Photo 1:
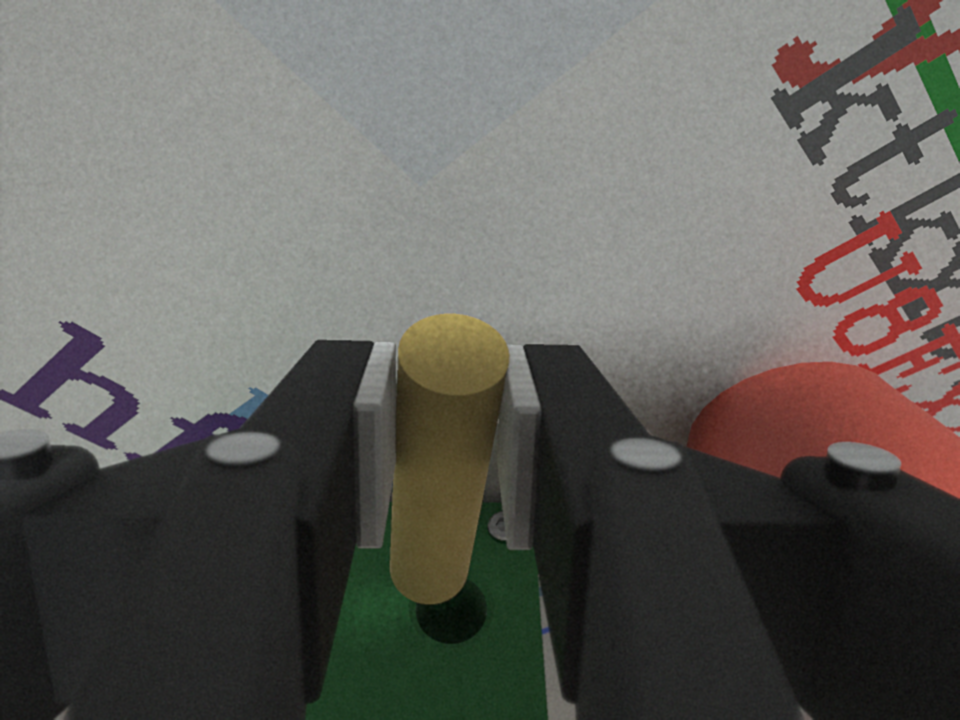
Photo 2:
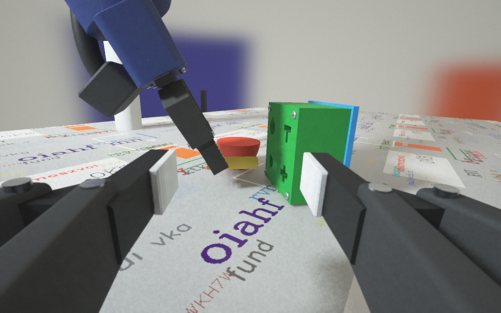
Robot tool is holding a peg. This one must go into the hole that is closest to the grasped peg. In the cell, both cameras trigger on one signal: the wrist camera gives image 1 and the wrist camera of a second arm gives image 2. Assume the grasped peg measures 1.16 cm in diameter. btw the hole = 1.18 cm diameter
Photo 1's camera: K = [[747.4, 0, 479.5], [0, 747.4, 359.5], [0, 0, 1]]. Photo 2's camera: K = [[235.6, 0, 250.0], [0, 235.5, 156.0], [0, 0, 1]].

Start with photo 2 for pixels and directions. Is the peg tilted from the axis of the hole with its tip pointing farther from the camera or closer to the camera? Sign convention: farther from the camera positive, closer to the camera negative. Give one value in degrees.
-3

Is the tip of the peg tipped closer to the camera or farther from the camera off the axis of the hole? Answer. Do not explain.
closer

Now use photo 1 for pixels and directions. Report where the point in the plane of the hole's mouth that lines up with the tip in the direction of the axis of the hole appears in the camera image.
(429, 609)

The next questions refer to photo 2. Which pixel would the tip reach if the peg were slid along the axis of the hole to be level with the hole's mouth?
(271, 161)

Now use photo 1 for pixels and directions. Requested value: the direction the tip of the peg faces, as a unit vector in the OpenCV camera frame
[-0.11, 0.68, 0.73]

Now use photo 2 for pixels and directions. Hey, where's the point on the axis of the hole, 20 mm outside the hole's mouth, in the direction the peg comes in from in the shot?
(250, 162)

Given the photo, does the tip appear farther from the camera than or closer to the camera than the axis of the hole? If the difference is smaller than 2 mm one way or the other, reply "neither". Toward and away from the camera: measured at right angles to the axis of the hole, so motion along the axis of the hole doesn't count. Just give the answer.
closer

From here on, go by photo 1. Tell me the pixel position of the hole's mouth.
(451, 605)

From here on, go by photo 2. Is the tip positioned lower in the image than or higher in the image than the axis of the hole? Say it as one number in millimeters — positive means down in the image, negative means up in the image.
0.4

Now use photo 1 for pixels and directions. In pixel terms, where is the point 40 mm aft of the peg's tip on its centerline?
(449, 392)

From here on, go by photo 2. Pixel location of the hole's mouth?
(270, 161)

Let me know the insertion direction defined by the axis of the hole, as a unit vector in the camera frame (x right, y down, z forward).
[0.97, -0.03, 0.24]

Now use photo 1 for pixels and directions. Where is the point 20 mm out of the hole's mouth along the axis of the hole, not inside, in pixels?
(453, 544)

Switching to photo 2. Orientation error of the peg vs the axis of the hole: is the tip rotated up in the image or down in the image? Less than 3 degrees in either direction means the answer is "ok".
ok

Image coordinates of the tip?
(257, 162)

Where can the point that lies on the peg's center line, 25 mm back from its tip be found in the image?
(230, 163)

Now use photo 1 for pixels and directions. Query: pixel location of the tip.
(429, 566)

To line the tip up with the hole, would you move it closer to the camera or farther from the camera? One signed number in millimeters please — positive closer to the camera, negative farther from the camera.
-0.7

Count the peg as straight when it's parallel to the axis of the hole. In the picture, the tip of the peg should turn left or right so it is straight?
right

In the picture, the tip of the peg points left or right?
left
